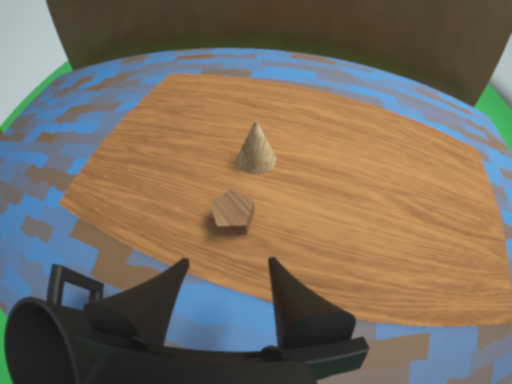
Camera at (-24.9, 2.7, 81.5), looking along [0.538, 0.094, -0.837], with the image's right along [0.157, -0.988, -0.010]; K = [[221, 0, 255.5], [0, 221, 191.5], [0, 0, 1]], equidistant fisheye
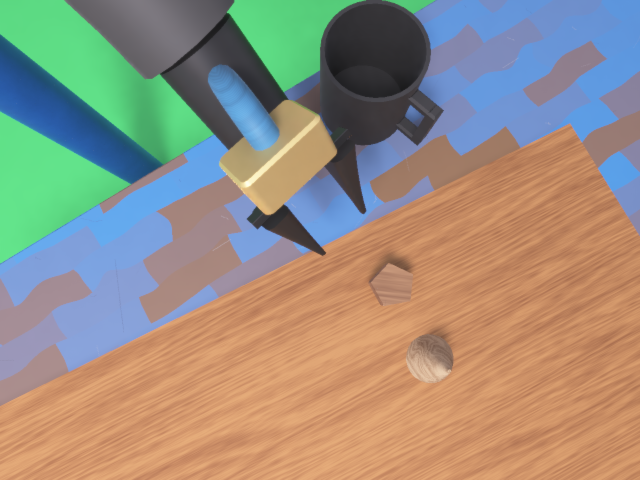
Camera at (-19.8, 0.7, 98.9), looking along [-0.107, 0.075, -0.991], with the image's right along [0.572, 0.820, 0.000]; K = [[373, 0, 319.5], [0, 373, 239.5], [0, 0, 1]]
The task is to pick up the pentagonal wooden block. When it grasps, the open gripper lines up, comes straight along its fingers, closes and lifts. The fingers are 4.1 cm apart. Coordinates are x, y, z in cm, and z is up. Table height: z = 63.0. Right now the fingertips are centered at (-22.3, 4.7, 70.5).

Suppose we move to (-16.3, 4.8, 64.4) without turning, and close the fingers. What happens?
A finger hits the pentagonal wooden block on the way in.
